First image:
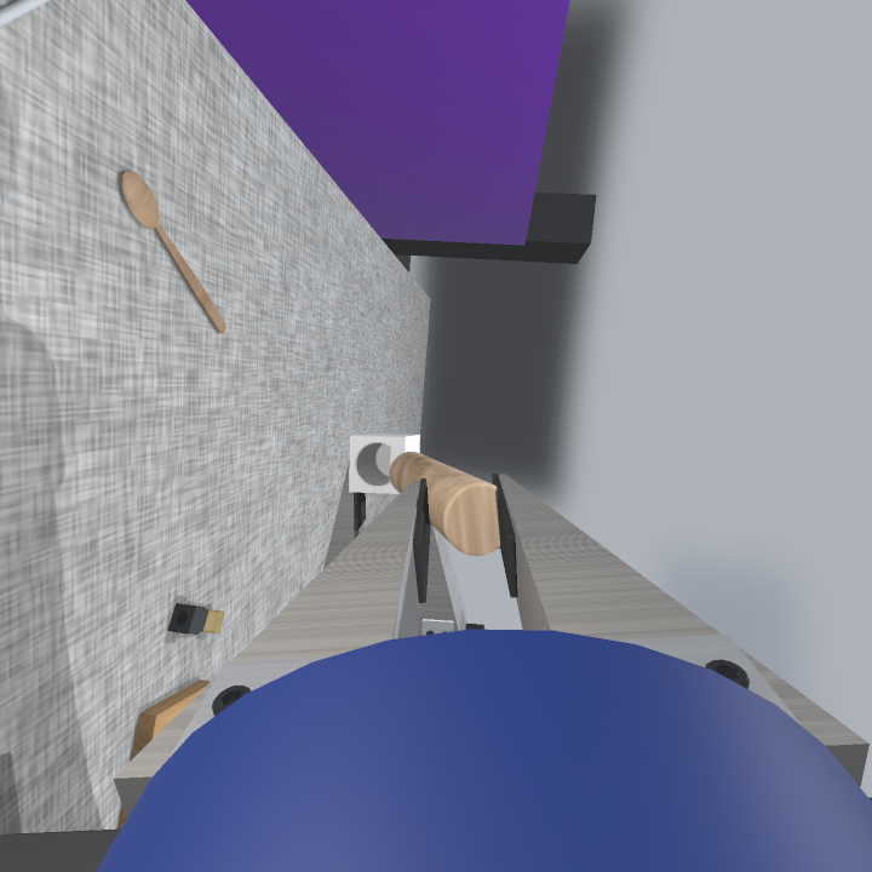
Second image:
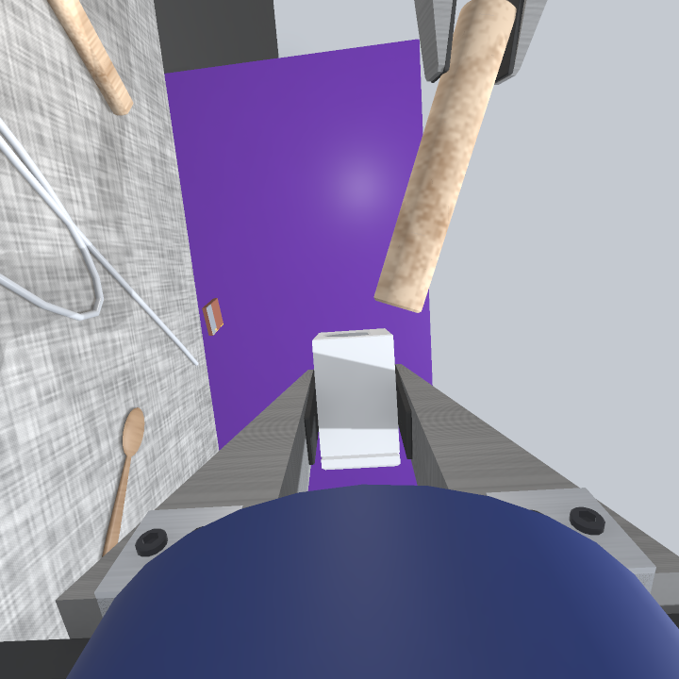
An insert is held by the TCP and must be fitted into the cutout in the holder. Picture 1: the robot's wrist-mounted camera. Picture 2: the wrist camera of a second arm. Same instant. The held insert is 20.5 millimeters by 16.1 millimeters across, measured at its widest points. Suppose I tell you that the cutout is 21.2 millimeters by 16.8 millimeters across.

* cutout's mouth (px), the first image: (376,464)
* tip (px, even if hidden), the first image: (410,473)
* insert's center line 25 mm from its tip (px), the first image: (421,480)
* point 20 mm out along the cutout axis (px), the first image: (366,468)
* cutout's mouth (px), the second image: (352,333)
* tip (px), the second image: (399,307)
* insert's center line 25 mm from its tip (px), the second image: (419,241)
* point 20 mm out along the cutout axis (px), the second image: (348,281)
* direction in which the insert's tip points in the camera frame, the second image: [-0.28, 0.95, 0.13]
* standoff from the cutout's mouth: 9 mm
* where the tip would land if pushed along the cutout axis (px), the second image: (400,330)
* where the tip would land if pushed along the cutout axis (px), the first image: (413,471)
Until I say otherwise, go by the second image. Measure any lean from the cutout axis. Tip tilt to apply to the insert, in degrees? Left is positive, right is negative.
-20°
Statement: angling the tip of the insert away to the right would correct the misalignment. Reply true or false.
true
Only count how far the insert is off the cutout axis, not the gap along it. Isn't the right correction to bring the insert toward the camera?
No
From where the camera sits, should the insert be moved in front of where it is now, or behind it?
behind
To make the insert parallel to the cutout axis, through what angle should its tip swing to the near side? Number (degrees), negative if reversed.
0
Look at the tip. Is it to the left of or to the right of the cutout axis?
right
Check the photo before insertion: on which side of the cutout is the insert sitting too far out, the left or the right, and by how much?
The right, 18 mm
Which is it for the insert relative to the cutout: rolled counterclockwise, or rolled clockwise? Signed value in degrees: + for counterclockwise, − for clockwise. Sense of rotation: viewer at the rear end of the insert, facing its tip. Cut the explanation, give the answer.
8
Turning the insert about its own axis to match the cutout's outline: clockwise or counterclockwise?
clockwise
